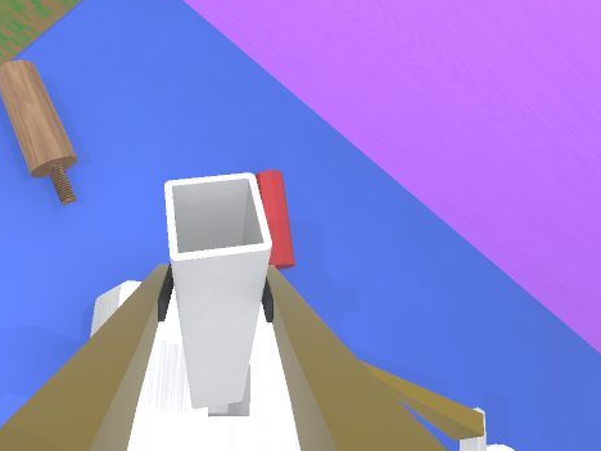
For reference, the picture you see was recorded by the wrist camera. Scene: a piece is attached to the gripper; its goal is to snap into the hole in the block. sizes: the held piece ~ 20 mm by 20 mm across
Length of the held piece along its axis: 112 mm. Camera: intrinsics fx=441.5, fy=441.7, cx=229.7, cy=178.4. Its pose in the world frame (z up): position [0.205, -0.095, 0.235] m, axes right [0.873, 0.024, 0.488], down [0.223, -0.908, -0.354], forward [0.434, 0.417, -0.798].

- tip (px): (214, 378)
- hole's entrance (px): (230, 389)
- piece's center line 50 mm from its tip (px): (214, 330)
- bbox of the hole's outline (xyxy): [207, 363, 250, 416]
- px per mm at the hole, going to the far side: 2.0
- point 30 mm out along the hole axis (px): (267, 391)
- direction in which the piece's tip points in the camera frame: [-0.03, 0.65, 0.76]
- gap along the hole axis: 17.2 mm
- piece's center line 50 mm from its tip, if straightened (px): (288, 379)
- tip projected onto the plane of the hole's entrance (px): (196, 378)

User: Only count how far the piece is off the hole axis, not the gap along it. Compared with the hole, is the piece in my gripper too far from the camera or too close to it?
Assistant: It's too close to the camera.

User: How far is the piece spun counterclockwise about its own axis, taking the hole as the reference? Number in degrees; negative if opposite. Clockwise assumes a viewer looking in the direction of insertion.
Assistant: 6

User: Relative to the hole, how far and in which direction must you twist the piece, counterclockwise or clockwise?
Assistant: Twist it 6° clockwise.

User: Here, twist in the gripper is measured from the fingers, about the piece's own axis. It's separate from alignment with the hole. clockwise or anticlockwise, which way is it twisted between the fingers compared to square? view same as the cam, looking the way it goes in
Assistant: anticlockwise

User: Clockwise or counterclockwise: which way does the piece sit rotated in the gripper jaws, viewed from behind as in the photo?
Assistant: Counterclockwise

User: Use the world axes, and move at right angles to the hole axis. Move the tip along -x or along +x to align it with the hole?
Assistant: +x

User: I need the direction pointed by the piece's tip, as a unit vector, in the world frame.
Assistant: [0.45, -0.27, -0.85]

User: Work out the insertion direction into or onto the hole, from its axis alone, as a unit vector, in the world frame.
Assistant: [0.00, 0.00, -1.00]

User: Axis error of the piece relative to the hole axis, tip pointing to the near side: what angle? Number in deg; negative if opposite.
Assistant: -28
